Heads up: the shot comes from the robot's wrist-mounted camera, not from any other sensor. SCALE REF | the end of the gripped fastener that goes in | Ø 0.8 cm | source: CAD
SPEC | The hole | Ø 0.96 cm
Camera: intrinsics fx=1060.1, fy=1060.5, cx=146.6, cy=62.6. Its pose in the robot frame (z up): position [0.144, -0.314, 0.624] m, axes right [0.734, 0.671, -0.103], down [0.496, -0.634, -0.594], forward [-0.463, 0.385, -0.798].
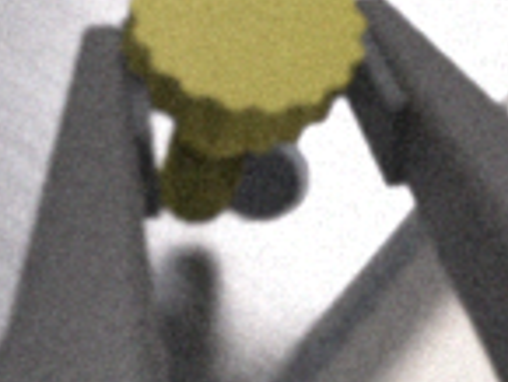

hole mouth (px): (257, 176)
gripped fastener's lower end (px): (193, 193)
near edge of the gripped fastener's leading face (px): (195, 227)
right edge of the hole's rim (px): (301, 172)
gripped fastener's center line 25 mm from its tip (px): (239, 41)
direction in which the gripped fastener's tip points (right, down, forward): [-0.12, 0.60, 0.79]
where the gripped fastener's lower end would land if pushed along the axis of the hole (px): (197, 226)
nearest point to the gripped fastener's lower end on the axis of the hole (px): (256, 142)
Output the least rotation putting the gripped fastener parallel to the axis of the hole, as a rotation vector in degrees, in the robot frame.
[9, -9, 0]
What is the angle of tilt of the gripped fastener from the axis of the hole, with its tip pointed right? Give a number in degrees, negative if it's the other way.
-13
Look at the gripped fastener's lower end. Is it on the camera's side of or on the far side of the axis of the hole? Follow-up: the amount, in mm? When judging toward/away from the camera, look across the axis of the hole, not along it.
camera's side, 6 mm
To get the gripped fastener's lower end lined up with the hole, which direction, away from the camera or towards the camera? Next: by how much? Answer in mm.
away, 6 mm
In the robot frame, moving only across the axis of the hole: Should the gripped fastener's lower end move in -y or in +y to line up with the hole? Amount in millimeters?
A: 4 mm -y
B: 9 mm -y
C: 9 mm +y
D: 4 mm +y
C
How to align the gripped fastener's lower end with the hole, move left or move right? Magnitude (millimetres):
right, 7 mm
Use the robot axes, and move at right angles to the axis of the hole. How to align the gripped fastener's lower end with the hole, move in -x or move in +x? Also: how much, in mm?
+x, 1 mm
